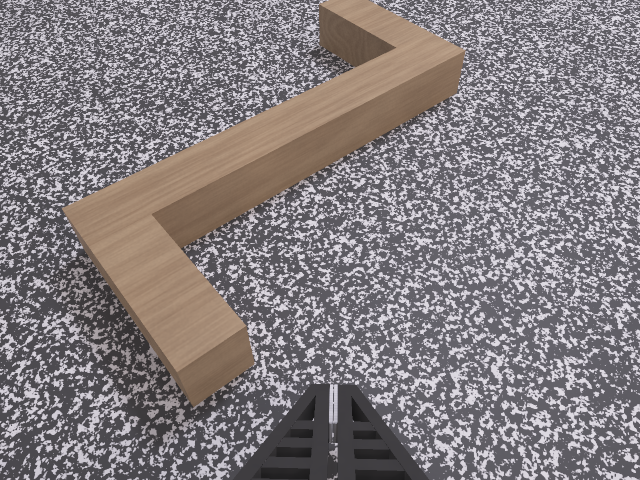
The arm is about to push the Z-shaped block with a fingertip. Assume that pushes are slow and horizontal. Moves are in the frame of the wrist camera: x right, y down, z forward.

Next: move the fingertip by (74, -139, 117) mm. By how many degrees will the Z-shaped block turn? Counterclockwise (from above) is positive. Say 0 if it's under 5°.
0
